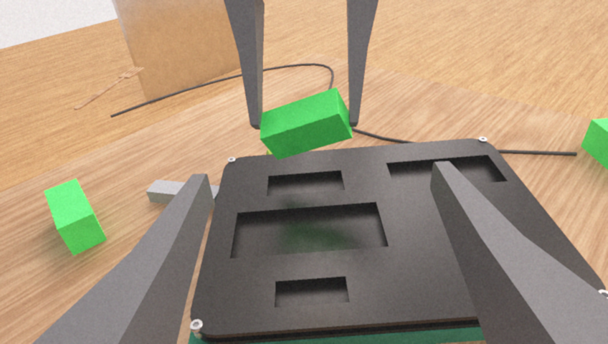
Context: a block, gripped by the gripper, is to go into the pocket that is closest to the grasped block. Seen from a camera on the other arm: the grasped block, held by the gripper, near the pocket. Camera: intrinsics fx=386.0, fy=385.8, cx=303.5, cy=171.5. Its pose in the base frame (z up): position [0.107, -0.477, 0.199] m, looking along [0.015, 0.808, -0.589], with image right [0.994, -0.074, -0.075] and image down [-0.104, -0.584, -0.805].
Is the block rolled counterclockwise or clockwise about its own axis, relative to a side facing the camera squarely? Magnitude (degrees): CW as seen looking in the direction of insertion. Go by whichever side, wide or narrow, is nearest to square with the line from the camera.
clockwise, 24 deg
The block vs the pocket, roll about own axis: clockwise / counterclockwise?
clockwise
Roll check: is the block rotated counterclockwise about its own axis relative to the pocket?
no
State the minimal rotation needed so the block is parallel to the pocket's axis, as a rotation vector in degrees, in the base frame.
[-17, 22, 0]
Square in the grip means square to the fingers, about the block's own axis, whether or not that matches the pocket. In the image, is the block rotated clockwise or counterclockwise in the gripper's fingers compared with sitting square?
counterclockwise
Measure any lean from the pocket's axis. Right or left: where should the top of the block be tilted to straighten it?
right
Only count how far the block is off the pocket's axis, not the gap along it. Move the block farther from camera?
No
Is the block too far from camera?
Yes
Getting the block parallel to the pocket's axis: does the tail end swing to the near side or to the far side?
far side
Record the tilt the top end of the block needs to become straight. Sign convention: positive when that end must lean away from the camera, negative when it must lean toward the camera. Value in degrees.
19°
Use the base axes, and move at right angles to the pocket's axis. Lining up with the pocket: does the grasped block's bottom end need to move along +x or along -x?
-x
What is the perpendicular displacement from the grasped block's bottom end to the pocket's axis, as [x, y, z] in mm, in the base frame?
[-9.0, -5.1, 0.0]
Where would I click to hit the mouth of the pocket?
(305, 182)
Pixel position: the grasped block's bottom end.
(313, 136)
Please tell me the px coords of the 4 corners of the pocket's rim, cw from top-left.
(268, 175), (341, 170), (344, 189), (266, 195)
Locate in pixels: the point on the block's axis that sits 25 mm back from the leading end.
(298, 114)
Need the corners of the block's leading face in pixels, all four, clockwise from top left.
(278, 134), (349, 112), (352, 138), (278, 160)
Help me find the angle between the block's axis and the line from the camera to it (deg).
44 deg
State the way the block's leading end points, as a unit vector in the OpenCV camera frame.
[0.41, 0.51, 0.76]
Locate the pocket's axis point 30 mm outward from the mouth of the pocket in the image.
(302, 149)
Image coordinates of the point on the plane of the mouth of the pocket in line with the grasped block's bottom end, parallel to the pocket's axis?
(316, 177)
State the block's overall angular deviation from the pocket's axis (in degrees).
28 deg
